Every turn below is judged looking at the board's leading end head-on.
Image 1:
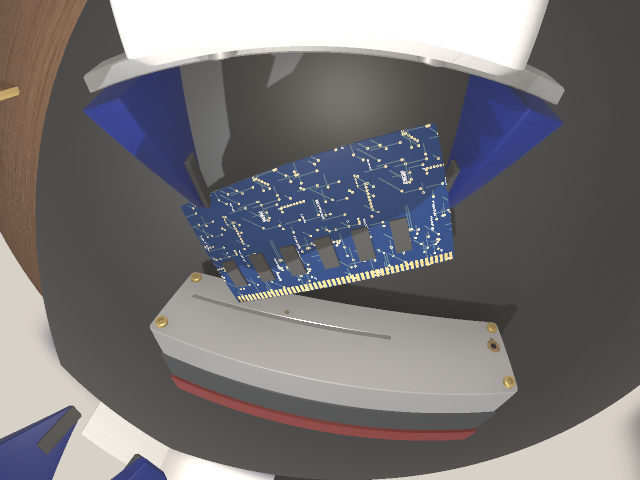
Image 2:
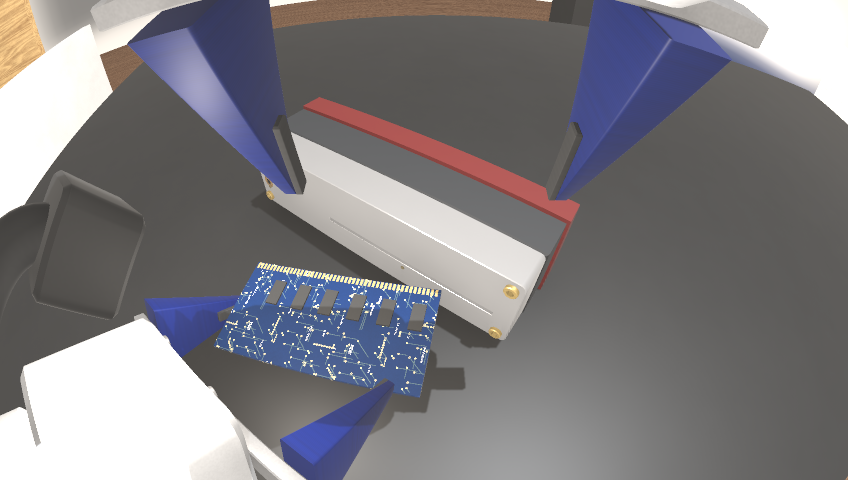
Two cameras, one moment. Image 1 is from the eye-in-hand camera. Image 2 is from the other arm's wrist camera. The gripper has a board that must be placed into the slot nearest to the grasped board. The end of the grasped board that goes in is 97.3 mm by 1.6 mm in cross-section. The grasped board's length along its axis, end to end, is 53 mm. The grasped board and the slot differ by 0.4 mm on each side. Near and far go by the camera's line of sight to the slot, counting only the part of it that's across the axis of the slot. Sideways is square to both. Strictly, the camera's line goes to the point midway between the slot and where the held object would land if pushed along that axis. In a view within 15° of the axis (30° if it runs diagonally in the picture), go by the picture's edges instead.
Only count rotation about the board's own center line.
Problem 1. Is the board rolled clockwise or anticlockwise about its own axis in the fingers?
anticlockwise

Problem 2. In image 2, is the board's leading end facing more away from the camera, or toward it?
away

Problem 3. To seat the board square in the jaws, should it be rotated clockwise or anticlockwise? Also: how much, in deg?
clockwise, 6°
